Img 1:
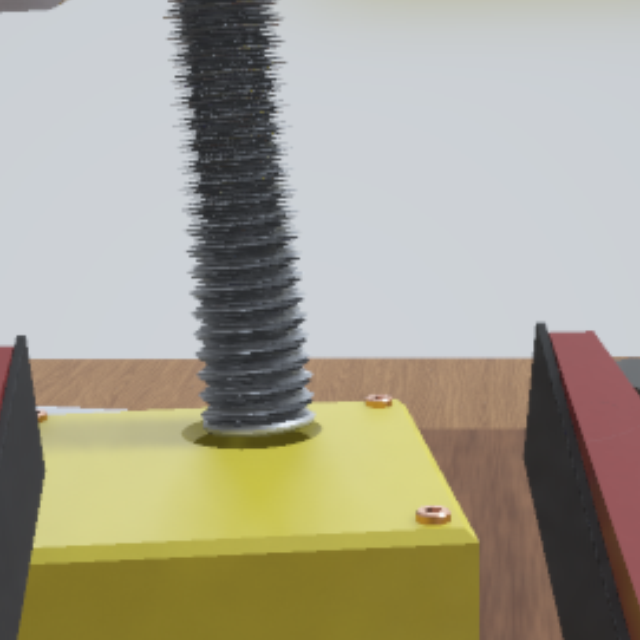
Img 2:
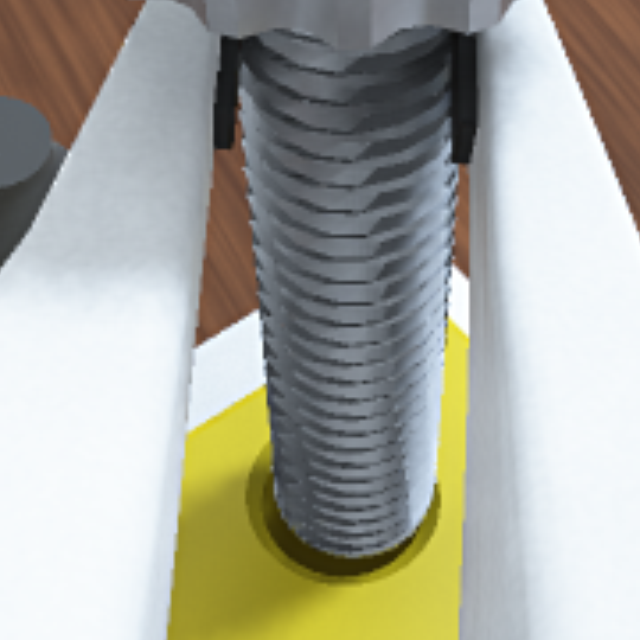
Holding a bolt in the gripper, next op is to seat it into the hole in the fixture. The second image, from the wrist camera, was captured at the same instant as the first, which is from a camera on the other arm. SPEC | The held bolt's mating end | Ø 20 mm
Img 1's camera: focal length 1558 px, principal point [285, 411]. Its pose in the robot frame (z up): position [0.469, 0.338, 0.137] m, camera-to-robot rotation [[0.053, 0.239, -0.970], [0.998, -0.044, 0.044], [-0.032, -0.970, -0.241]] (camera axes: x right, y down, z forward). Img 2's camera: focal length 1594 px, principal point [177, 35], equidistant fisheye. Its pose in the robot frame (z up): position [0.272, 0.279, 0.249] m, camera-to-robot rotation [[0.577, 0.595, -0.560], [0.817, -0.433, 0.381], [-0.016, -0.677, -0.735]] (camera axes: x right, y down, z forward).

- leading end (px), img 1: [259, 425]
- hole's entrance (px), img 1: [251, 430]
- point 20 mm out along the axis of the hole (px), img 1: [247, 315]
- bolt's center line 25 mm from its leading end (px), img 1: [246, 280]
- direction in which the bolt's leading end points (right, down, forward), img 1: [0.08, 0.98, 0.18]
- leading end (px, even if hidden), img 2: [353, 490]
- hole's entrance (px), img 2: [343, 496]
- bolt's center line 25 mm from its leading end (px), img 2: [354, 386]
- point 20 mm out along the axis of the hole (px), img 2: [356, 419]
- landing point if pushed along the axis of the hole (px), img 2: [353, 493]
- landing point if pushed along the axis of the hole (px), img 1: [259, 430]

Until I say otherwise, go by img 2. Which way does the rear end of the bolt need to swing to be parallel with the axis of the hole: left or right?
right

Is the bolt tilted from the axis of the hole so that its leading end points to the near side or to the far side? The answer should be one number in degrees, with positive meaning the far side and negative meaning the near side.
0
